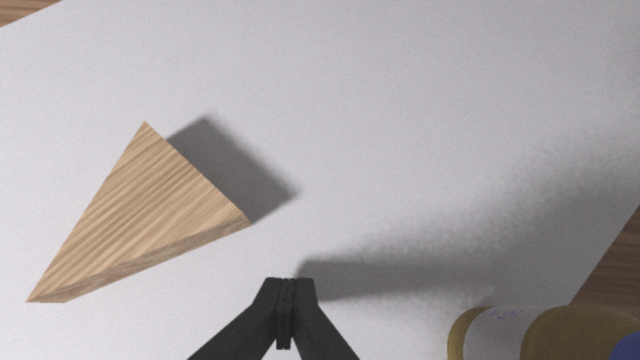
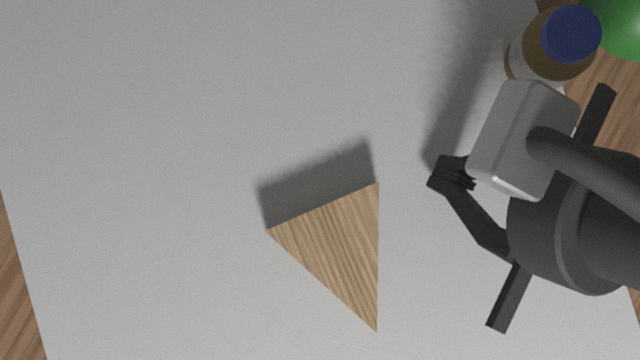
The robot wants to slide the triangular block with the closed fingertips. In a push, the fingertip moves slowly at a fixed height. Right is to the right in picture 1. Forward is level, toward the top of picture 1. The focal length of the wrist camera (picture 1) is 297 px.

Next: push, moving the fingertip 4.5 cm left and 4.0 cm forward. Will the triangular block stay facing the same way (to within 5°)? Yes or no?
No
